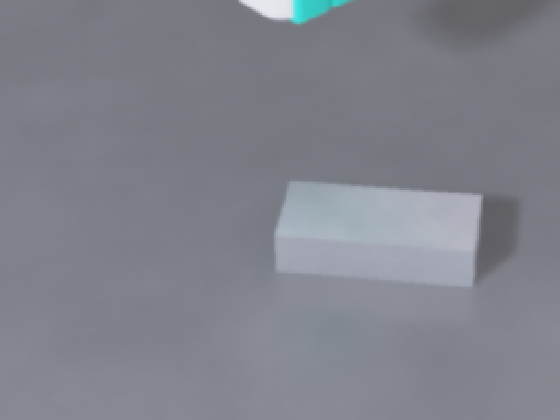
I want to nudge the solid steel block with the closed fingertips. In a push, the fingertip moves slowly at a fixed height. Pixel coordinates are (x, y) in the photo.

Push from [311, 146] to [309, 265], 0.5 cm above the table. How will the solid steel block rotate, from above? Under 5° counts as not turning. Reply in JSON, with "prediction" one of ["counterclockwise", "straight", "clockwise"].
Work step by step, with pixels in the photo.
In the photo, it goes mostly down.
The center of mass is at [379, 233].
The push's line passes left of the center of mass.
Pushing down, left of the center of mass, turns it counterclockwise.
Answer: {"prediction": "counterclockwise"}
